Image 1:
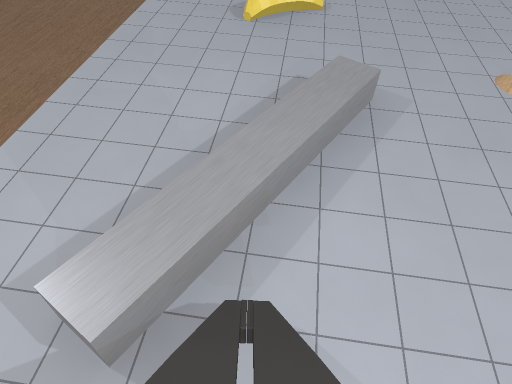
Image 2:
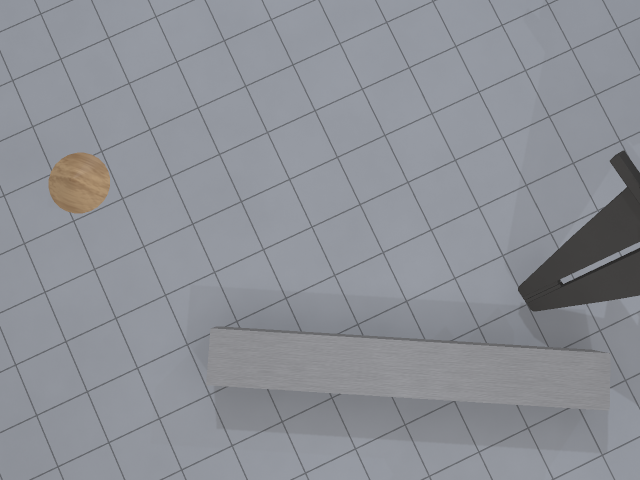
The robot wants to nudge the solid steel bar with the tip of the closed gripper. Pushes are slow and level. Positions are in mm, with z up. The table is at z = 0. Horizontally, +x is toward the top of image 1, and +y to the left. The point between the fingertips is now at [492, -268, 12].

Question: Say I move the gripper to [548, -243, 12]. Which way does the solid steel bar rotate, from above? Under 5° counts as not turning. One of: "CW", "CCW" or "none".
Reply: CW

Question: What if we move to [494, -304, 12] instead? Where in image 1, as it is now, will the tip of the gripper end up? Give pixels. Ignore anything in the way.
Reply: [327, 302]

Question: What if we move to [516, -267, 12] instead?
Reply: [244, 258]
